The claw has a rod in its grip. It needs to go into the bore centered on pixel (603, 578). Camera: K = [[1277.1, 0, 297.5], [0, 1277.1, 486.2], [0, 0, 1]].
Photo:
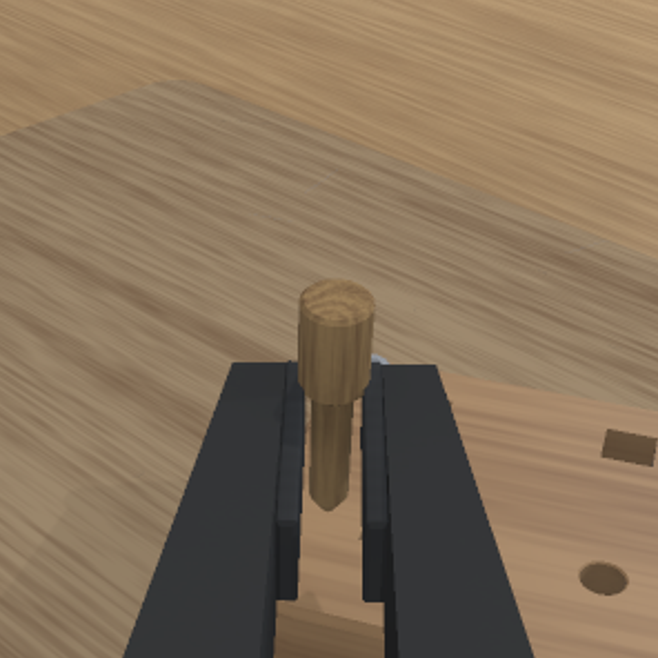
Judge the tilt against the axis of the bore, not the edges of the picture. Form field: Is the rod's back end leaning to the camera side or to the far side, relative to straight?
The back end leans 8° to the camera side.
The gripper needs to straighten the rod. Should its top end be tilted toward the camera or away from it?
away
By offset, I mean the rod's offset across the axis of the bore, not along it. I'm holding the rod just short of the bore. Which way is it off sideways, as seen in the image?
Left.
